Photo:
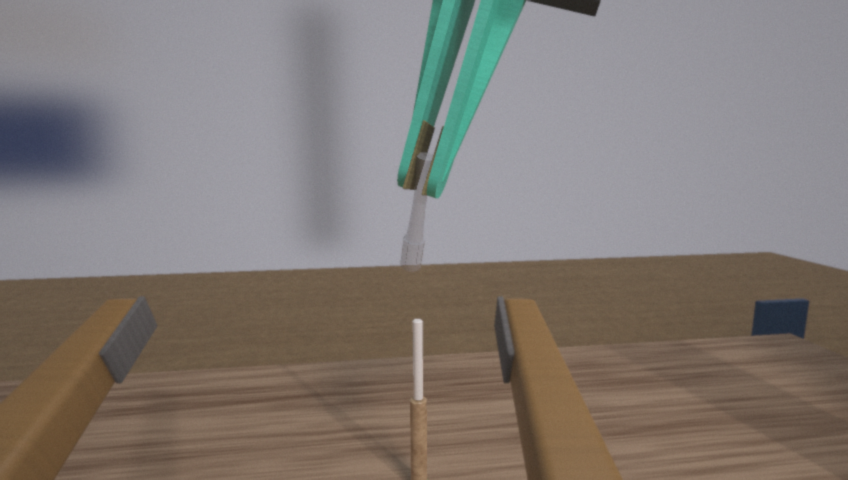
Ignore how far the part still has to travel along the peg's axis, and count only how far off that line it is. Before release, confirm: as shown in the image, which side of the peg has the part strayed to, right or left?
Left
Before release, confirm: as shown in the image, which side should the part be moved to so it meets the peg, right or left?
Right
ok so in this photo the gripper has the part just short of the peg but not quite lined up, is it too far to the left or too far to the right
too far to the left
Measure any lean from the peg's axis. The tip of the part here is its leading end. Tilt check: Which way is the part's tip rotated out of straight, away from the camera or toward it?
The tip is rotated 24° away from the camera.
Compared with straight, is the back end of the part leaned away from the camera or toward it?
Toward the camera
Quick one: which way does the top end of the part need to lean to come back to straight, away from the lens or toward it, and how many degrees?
Away from the lens, 24°
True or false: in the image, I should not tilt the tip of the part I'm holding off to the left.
True
